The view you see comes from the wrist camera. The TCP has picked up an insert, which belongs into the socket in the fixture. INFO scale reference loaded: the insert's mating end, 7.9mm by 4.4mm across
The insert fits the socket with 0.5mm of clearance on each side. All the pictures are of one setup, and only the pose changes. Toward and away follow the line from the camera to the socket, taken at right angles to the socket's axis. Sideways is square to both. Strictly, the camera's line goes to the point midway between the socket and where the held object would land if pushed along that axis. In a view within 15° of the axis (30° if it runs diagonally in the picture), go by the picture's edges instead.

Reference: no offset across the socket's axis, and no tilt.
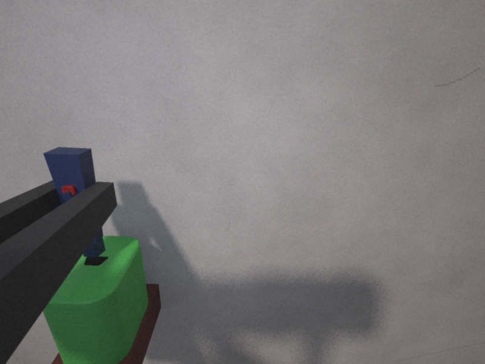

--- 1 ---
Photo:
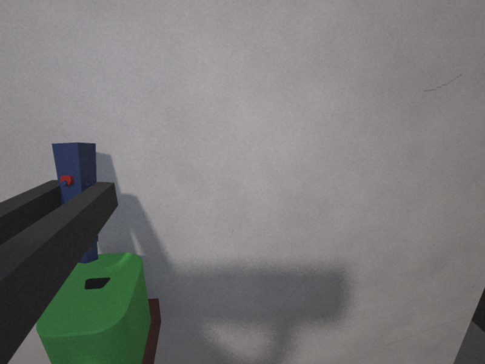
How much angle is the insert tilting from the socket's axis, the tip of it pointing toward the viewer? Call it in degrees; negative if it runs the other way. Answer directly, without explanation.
17

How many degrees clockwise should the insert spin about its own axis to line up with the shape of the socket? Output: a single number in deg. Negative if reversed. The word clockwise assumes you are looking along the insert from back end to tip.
-22

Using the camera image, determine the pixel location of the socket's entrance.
(96,283)

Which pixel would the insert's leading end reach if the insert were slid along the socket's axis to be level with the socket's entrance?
(90,279)

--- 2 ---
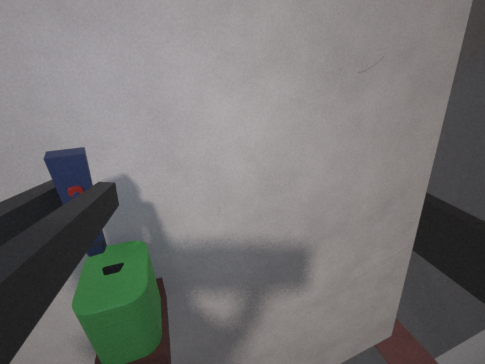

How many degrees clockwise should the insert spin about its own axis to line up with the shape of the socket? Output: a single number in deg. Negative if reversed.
12

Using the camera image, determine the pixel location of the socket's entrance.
(112,269)

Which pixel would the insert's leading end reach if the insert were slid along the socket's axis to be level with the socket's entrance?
(104,272)

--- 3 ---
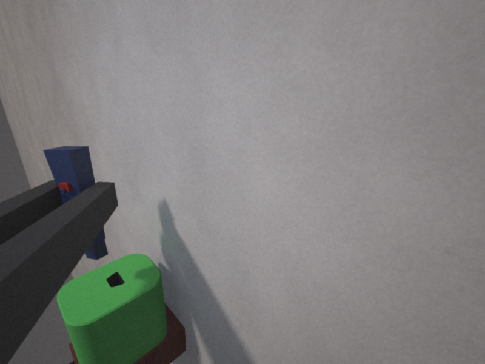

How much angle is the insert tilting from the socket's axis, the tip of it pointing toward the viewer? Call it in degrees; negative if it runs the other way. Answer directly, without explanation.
7

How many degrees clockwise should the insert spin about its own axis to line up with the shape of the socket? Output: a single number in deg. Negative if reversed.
29

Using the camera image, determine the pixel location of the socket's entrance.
(114,280)

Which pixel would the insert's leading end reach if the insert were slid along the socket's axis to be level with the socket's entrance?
(103,285)

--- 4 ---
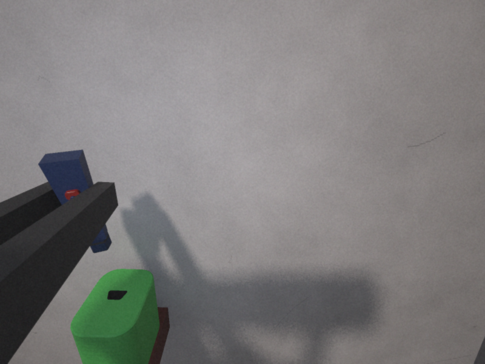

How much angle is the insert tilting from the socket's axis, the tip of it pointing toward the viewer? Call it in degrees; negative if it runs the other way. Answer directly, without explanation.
-6

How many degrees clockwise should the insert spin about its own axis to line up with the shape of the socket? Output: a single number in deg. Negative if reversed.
19

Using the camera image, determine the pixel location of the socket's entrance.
(116,295)

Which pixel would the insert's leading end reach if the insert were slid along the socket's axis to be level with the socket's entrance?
(112,298)

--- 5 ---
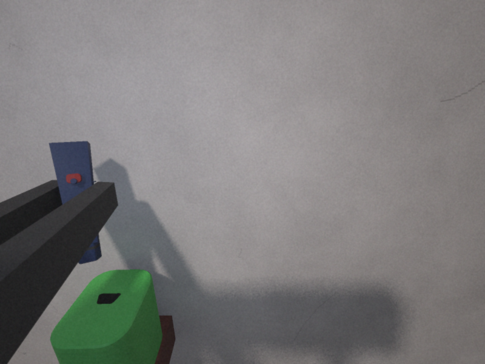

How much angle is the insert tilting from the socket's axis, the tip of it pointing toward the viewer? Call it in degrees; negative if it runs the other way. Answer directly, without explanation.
17

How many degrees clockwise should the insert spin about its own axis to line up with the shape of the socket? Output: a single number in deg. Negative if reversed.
26

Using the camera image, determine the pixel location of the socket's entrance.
(107,298)

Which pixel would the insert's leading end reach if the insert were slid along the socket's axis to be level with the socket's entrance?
(101,302)

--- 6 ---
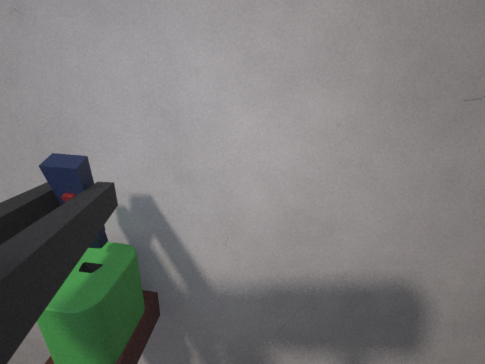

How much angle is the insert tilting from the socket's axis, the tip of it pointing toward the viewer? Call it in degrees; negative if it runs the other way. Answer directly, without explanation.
-14

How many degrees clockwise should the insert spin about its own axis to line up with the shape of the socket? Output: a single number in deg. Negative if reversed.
9

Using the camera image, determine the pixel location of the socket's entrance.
(89,267)

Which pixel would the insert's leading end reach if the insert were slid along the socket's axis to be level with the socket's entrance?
(100,257)

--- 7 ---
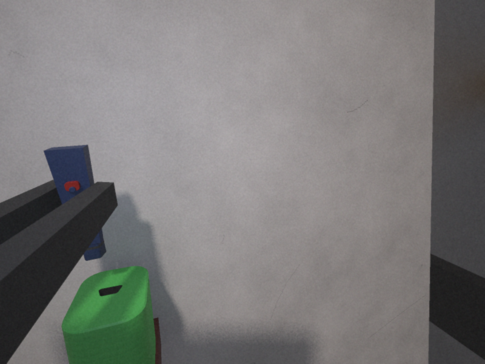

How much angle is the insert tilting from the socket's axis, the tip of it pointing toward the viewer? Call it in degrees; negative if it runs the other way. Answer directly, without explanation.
-4

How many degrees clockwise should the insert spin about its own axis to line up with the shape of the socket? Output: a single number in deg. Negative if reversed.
1

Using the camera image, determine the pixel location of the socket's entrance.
(109,290)

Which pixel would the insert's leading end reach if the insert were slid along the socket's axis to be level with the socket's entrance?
(100,292)
